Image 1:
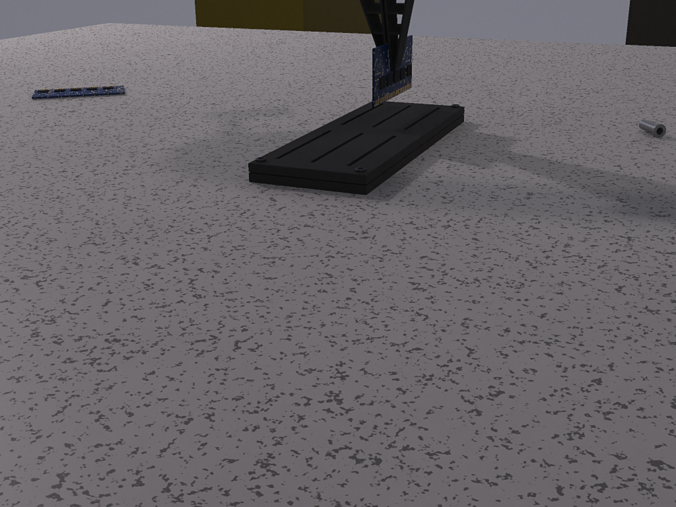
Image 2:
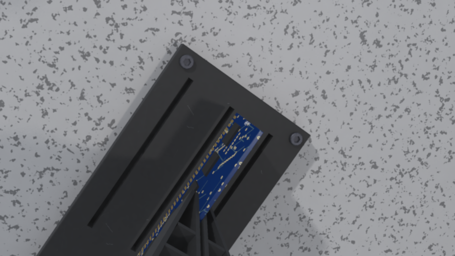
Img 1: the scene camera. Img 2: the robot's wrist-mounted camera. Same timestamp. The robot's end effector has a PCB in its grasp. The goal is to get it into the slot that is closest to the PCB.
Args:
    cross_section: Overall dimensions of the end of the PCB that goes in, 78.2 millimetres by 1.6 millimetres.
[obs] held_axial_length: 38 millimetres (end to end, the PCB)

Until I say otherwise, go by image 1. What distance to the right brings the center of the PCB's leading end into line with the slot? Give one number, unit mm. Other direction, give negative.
0
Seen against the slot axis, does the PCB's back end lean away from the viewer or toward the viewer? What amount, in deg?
0°
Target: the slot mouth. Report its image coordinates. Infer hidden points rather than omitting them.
(392, 115)
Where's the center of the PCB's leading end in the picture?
(392, 97)
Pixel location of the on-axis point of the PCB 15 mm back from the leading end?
(393, 75)
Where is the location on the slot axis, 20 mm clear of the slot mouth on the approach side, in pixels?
(392, 87)
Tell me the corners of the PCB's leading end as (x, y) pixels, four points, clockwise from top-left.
(373, 106), (408, 88), (410, 88), (375, 106)
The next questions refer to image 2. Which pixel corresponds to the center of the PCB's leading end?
(185, 189)
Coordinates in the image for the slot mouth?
(182, 179)
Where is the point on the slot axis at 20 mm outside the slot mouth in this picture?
(186, 194)
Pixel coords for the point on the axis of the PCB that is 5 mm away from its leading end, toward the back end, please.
(186, 193)
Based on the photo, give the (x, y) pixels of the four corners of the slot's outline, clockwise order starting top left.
(228, 107), (233, 110), (136, 250), (131, 247)
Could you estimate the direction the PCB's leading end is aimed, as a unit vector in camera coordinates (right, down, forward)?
[-0.19, -0.19, 0.96]
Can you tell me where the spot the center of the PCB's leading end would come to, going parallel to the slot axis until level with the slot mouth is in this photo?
(182, 179)
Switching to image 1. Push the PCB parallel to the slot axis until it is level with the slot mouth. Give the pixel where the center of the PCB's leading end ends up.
(392, 115)
